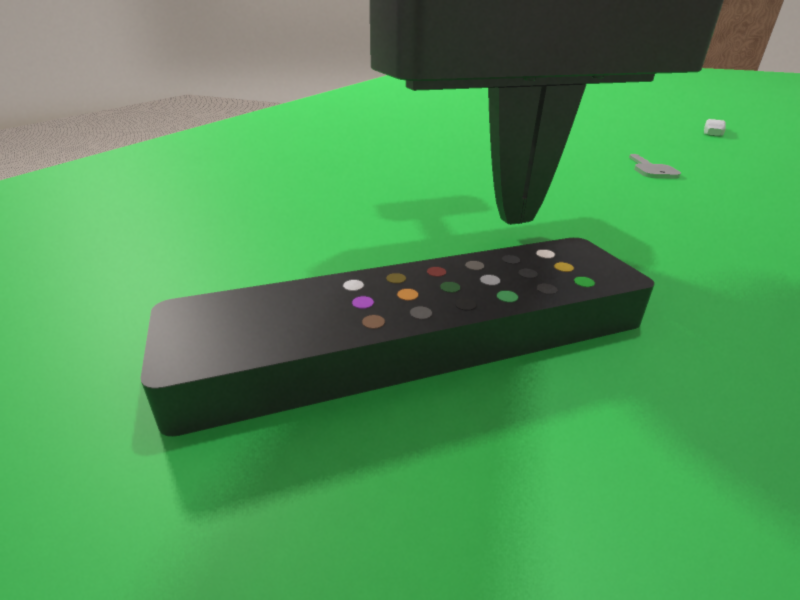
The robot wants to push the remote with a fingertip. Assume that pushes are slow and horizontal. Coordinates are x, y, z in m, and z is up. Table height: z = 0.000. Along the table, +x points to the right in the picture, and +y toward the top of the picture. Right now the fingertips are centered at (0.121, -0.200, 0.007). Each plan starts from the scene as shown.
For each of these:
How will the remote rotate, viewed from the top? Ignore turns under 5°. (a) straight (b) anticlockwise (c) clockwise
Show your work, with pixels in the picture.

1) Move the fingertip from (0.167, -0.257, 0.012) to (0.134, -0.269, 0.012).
Center of mass: (417, 314)
Path: (654, 264) to (586, 277)
The line of the push goes through the center of mass.
That leaves almost no lever to turn it.
Answer: a

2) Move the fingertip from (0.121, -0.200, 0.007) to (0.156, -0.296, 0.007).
Center of mass: (417, 314)
Path: (516, 221) to (670, 326)
Looking along the push, its line passes 0.084 m left of the center of mass.
Pushing on the left turns it clockwise.
Answer: c

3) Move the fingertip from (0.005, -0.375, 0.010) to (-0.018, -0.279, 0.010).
Center of mass: (417, 314)
Path: (130, 528) to (193, 289)
Looking along the push, its line passes 0.079 m left of the center of mass.
Pushing on the left turns it clockwise.
Answer: c

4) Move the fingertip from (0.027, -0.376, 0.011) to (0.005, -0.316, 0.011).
Center of mass: (417, 314)
Path: (239, 529) to (225, 347)
Looking along the push, its line passes 0.065 m left of the center of mass.
Pushing on the left turns it clockwise.
Answer: c

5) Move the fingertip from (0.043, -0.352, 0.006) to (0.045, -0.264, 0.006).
Center of mass: (417, 314)
Path: (333, 452) to (362, 281)
Looking along the push, its line passes 0.022 m left of the center of mass.
Pushing on the left turns it clockwise.
Answer: c

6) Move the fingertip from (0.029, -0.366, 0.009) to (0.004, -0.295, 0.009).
Center of mass: (417, 314)
Path: (263, 495) to (240, 316)
Looking along the push, its line passes 0.059 m left of the center of mass.
Pushing on the left turns it clockwise.
Answer: c

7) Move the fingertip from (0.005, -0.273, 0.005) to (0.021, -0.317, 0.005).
Center of mass: (417, 314)
Path: (262, 293) to (278, 365)
Looking along the push, its line passes 0.050 m right of the center of mass.
Pushing on the right turns it counterclockwise.
Answer: b

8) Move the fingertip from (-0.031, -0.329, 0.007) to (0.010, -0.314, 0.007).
Center of mass: (417, 314)
Path: (87, 383) to (243, 353)
The line of the push goes through the center of mass.
That leaves almost no lever to turn it.
Answer: a
